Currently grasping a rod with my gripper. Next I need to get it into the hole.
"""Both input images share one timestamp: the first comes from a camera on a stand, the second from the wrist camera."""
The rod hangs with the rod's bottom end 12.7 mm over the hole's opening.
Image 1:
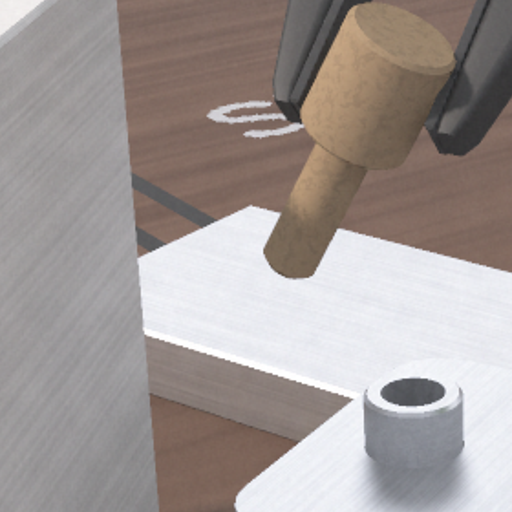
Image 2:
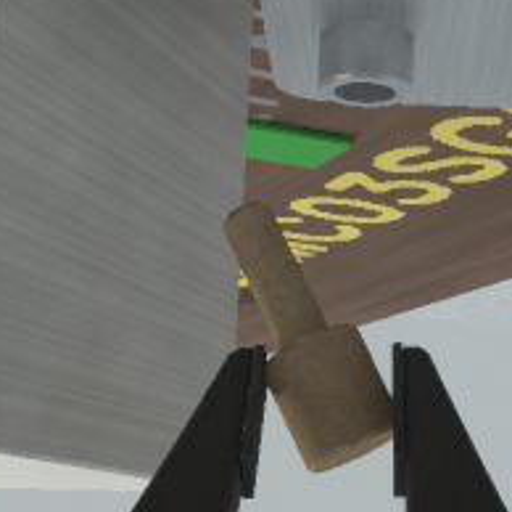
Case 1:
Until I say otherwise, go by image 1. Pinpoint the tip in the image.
(286,266)
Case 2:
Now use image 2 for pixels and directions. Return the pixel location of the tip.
(243,211)
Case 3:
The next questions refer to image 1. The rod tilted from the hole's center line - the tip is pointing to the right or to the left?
left
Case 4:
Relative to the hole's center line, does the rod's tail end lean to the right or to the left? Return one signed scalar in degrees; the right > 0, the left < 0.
25
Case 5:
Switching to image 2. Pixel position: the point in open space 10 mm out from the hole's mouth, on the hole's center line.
(361,183)
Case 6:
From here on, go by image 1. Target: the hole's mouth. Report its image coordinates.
(413,392)
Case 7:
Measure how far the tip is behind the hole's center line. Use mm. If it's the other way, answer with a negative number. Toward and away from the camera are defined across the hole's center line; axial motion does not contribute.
4.0
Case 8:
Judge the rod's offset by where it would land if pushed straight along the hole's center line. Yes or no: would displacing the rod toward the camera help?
Yes
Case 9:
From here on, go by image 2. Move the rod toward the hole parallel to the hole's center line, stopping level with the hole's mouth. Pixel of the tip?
(249,97)
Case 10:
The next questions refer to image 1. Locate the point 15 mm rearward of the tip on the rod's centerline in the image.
(345,150)
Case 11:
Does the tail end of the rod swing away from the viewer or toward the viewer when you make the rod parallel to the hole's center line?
away
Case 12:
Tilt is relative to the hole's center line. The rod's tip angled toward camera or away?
away
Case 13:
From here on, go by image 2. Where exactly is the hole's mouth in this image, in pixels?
(364,92)
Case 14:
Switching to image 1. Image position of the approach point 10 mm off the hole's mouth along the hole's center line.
(410,302)
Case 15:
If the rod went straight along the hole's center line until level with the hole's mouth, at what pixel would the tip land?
(292,379)
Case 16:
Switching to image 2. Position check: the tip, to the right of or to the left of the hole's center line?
left
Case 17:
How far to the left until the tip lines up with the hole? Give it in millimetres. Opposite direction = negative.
-12.5
